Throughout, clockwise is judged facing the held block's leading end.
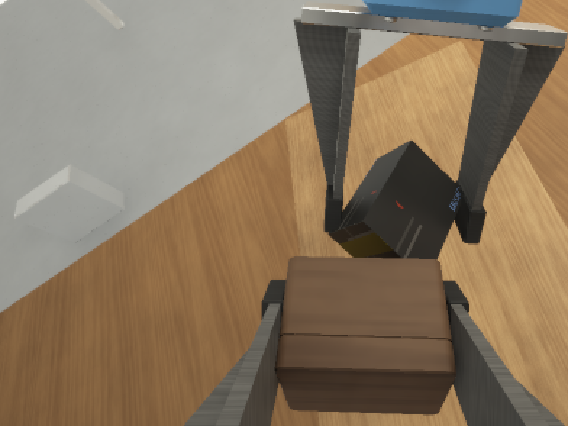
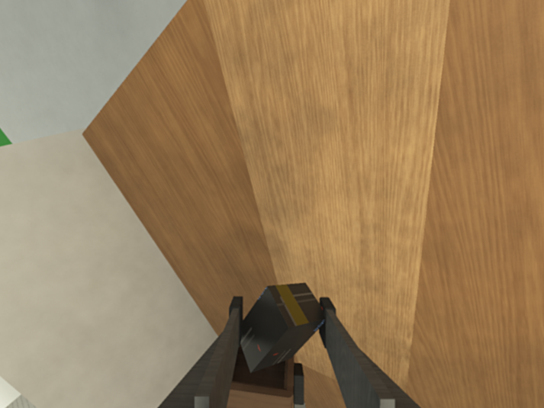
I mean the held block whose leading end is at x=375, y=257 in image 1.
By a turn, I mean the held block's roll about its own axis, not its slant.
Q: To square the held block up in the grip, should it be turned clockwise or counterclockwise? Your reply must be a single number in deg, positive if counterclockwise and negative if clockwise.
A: 29.6
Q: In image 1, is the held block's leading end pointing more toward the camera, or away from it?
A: toward
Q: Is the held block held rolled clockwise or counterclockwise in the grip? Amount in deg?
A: 29.6° clockwise
